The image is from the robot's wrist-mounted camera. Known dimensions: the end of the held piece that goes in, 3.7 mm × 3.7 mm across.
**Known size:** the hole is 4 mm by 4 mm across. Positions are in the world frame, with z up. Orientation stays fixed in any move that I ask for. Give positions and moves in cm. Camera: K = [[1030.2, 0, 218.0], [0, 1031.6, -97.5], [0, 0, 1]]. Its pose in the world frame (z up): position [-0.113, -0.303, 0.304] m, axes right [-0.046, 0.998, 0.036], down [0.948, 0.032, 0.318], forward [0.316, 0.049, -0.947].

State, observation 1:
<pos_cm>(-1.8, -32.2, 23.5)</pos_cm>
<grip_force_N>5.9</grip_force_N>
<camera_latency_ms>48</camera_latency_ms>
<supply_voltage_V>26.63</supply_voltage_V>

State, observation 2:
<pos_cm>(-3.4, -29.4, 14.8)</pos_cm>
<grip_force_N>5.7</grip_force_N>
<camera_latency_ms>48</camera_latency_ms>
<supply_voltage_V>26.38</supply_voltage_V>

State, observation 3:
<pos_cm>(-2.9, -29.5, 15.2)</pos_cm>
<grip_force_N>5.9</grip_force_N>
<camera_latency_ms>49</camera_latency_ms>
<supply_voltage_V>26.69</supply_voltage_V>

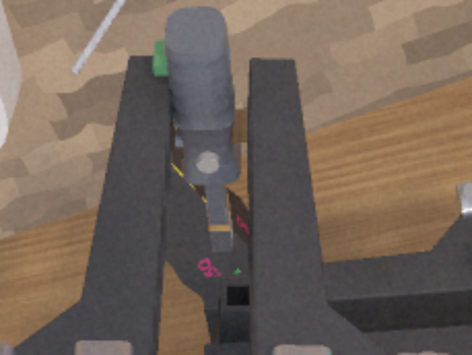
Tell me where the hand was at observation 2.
(-3.4, -29.4, 14.8)
